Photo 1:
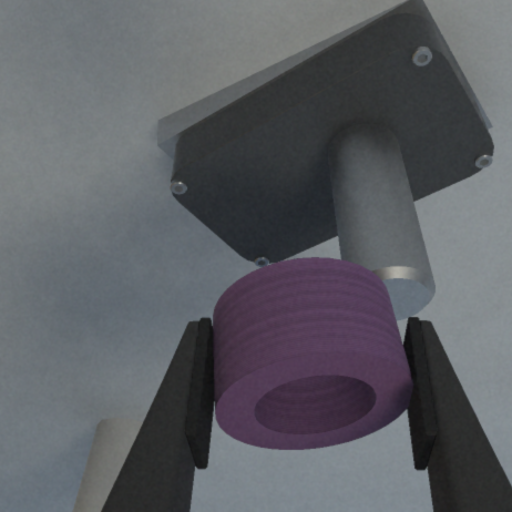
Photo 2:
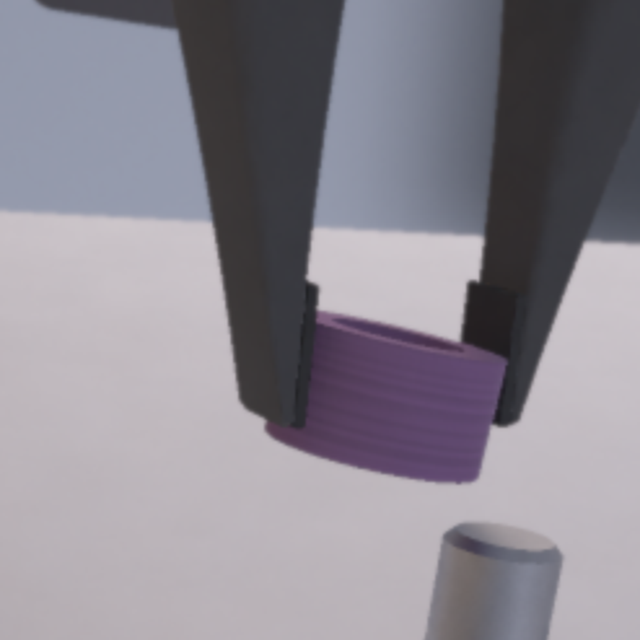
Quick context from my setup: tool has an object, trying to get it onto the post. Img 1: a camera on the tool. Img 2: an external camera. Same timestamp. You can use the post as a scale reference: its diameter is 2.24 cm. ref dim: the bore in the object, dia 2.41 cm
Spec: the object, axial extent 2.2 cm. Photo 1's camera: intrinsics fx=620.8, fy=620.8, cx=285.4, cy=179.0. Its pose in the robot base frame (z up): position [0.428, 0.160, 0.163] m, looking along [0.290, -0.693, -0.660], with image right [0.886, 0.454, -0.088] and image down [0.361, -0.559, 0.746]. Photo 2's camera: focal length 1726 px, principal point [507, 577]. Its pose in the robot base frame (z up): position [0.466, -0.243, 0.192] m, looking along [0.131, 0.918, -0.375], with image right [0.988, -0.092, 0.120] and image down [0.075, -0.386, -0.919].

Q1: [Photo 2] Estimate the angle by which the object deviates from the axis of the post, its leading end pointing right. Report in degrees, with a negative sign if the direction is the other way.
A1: -3
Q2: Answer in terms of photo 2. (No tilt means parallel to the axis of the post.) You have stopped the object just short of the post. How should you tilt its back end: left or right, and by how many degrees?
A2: Left, 3°
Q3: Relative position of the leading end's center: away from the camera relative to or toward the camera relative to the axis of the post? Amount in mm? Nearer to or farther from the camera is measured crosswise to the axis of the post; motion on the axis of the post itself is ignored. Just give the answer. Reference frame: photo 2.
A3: 2.6 mm toward
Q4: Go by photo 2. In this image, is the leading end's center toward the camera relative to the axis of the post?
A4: Yes
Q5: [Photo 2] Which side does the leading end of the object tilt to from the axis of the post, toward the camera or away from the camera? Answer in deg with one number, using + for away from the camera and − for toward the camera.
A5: -2
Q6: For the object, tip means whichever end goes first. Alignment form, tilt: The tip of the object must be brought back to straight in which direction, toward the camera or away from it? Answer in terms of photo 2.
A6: The tip must be brought back 2° away from the camera.
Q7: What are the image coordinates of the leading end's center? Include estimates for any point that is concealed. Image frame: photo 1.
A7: [301, 313]
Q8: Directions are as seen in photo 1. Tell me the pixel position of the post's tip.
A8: [392, 300]
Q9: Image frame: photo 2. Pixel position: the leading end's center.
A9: [371, 453]
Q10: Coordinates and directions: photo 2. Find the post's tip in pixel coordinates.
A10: [505, 535]
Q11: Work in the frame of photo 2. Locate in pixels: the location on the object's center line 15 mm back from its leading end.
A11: [390, 371]
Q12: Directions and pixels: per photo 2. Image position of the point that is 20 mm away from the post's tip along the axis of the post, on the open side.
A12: [525, 428]
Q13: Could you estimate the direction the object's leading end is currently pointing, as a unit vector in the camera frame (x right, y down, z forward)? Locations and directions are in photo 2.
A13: [-0.23, 0.95, 0.20]
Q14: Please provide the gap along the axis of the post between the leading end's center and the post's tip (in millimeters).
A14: 11.0
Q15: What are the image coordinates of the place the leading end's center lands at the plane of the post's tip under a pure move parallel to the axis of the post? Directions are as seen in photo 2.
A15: [362, 513]
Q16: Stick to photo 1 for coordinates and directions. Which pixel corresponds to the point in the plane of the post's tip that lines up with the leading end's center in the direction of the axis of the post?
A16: [299, 273]
